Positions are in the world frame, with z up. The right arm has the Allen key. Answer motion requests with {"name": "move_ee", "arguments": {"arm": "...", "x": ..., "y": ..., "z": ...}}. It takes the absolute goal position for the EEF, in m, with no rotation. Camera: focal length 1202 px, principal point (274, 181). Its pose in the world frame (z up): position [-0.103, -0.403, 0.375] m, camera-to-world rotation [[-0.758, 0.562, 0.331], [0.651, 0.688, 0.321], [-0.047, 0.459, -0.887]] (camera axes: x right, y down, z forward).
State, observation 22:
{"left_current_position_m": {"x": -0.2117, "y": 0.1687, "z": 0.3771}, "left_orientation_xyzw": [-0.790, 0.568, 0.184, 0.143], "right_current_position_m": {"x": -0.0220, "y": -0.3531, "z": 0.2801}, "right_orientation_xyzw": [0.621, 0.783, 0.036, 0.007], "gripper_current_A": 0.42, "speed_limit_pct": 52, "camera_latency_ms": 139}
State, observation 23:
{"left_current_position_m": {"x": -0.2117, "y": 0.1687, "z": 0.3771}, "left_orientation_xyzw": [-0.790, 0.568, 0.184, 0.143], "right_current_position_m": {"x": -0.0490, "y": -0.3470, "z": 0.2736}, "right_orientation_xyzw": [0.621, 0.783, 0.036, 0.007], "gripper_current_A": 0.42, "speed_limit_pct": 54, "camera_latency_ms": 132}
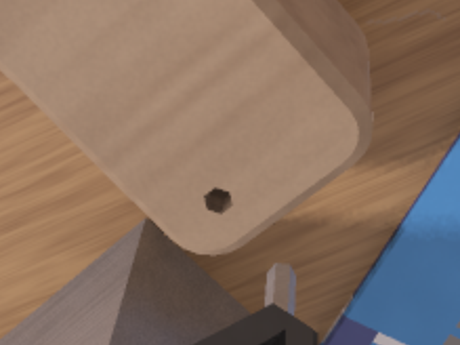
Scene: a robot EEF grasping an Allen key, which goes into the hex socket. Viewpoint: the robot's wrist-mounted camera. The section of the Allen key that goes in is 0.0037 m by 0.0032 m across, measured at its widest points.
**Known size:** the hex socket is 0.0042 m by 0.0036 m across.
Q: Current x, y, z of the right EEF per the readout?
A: {"x": -0.0490, "y": -0.3470, "z": 0.2736}
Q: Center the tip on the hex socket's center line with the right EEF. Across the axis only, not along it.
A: {"name": "move_ee", "arguments": {"arm": "right", "x": -0.0436, "y": -0.3551, "z": 0.2736}}
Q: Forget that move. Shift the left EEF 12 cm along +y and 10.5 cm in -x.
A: {"name": "move_ee", "arguments": {"arm": "left", "x": -0.3167, "y": 0.2887, "z": 0.3771}}
